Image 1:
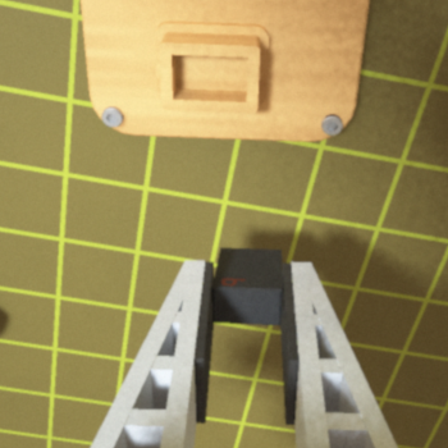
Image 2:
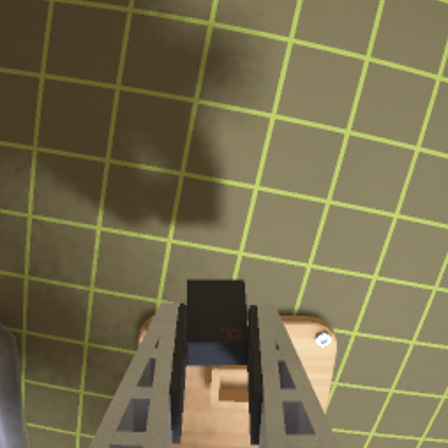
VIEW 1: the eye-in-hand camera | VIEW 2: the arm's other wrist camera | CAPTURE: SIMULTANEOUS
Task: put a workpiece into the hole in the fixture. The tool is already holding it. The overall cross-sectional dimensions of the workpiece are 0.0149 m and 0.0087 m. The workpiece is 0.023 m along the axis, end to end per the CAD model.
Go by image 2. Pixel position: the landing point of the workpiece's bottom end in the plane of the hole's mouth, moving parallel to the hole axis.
[215, 270]
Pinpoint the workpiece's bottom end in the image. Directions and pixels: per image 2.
[215, 290]
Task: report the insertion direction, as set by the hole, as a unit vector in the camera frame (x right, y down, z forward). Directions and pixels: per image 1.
[0.02, -0.53, 0.85]
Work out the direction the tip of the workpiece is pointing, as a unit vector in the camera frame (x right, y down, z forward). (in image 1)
[0.05, -0.32, 0.95]
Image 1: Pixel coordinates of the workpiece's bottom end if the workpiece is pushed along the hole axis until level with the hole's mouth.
[251, 238]
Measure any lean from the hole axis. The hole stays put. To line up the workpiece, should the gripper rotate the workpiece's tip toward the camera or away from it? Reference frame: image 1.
Rotate the tip 13° toward the camera.
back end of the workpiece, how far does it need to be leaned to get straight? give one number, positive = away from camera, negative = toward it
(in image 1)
+13°
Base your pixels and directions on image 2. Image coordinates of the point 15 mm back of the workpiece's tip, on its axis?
[217, 332]
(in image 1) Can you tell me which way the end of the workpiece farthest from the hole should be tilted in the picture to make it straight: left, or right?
Right
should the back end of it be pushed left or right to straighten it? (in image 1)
right
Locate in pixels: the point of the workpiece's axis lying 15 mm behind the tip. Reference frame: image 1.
[248, 291]
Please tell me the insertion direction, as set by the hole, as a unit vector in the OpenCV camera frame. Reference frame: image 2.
[0.01, -0.45, 0.89]
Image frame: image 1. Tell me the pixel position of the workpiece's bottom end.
[250, 264]
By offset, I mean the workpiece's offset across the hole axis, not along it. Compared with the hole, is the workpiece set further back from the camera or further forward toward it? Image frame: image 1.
Further back
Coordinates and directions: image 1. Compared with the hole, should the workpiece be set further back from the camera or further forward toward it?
Further forward
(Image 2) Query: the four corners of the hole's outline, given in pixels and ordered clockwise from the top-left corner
[219, 375], [273, 376], [270, 402], [218, 401]
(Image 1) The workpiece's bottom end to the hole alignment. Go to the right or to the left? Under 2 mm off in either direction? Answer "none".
left
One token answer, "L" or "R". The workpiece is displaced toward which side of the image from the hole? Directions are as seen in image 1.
R
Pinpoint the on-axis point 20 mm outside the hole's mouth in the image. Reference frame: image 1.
[203, 116]
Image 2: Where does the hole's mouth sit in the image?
[245, 389]
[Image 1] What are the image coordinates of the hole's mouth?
[209, 78]
